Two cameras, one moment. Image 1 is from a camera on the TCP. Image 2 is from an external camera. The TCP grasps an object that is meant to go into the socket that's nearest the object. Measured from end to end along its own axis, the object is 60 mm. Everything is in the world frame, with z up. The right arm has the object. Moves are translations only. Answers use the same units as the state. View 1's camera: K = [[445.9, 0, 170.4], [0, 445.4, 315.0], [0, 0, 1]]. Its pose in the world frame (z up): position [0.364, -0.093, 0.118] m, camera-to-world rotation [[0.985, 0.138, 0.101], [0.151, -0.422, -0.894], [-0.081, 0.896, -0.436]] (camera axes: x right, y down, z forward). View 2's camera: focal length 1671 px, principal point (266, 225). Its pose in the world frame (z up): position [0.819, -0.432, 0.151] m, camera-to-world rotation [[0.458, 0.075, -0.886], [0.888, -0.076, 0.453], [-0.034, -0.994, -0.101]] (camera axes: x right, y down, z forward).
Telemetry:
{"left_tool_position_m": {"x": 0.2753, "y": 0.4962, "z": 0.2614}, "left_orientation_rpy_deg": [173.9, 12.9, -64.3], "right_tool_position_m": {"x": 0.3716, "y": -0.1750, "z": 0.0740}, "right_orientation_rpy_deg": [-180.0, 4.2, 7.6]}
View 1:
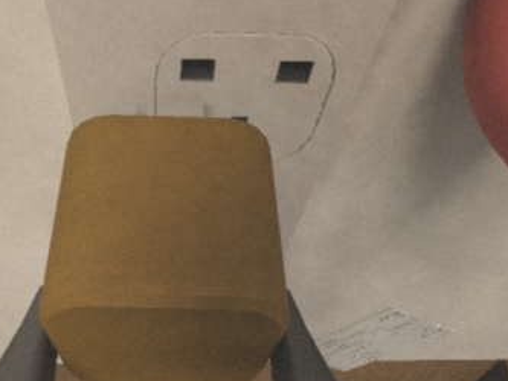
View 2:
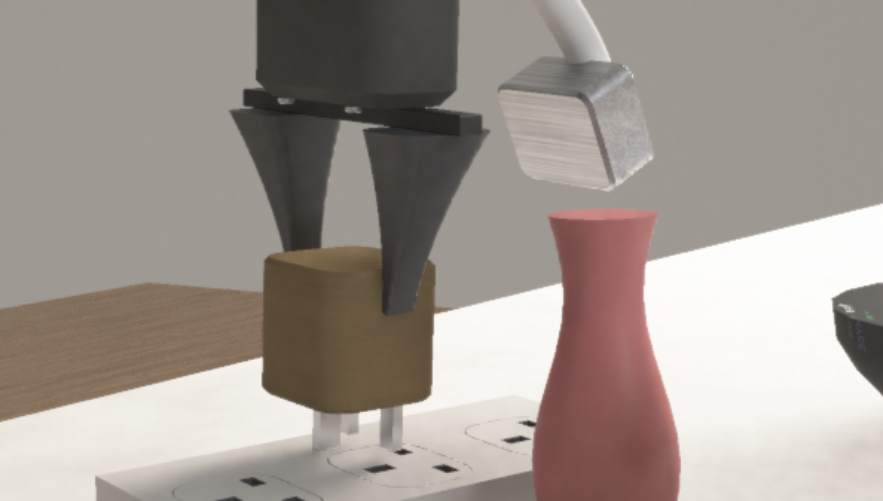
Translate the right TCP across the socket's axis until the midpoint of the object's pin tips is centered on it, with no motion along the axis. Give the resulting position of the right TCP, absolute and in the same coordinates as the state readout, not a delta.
{"x": 0.3874, "y": -0.1649, "z": 0.0728}
